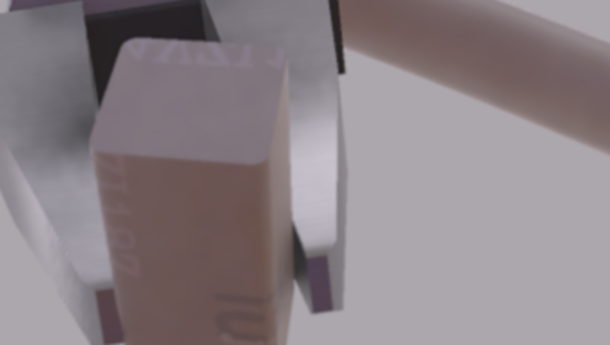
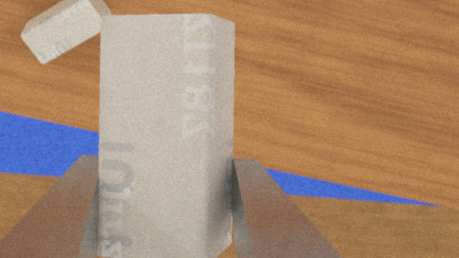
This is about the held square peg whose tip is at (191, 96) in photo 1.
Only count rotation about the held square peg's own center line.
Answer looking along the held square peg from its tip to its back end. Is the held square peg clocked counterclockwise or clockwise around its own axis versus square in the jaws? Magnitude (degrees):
clockwise, 19 degrees
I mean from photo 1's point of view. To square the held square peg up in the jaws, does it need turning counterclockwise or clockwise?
counterclockwise
